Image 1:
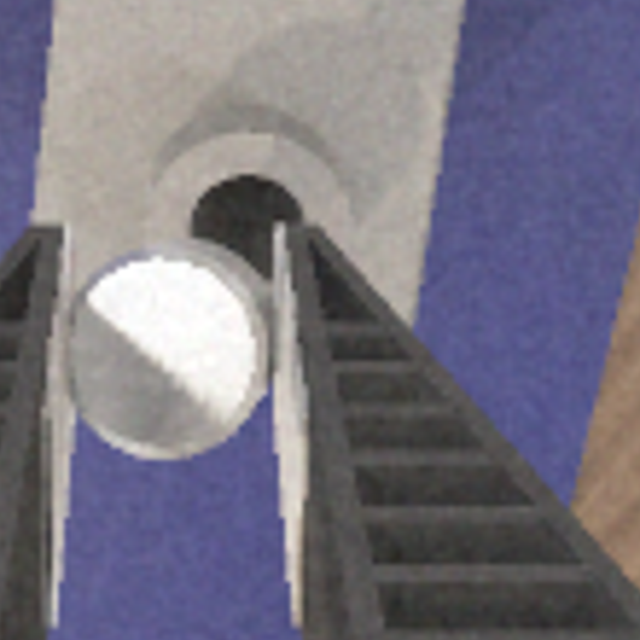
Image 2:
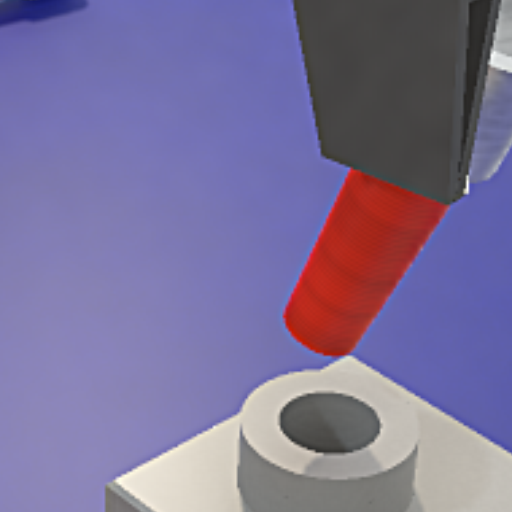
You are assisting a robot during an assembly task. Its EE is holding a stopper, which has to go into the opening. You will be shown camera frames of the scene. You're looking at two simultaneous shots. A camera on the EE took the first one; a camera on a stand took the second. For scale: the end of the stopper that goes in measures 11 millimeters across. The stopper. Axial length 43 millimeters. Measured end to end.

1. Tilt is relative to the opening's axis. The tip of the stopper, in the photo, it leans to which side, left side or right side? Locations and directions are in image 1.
right

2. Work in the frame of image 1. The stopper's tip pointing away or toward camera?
away

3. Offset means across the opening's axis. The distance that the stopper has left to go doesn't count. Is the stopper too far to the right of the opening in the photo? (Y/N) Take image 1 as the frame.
N

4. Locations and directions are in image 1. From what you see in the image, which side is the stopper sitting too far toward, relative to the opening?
The left

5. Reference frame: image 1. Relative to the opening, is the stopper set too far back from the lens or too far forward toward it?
Too far back from the lens, 4.1 mm.
